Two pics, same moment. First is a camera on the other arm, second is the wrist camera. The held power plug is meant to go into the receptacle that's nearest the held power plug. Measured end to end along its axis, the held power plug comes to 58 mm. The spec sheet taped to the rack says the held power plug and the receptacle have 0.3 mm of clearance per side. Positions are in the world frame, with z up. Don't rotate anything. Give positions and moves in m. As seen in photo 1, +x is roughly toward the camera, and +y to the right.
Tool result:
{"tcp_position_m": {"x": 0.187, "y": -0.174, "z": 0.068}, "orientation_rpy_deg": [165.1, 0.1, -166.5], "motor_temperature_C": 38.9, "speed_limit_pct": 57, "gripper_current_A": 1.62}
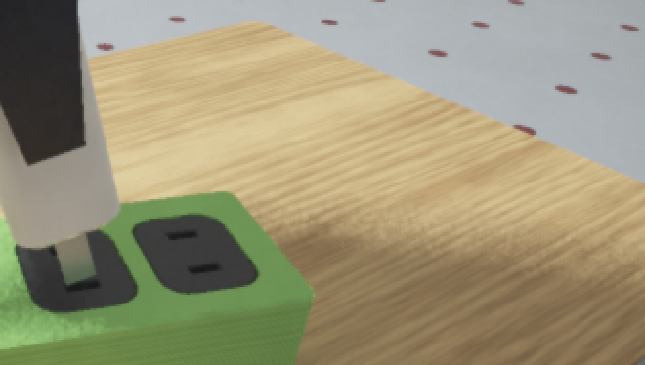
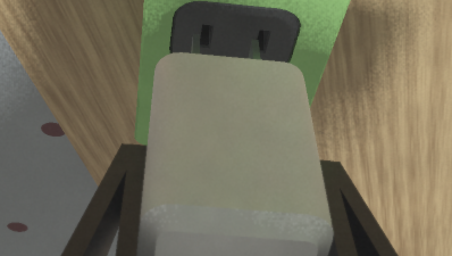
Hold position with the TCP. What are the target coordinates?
{"x": 0.187, "y": -0.174, "z": 0.068}

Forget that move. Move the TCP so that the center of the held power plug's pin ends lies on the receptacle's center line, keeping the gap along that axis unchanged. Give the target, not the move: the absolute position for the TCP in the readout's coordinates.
{"x": 0.185, "y": -0.173, "z": 0.068}
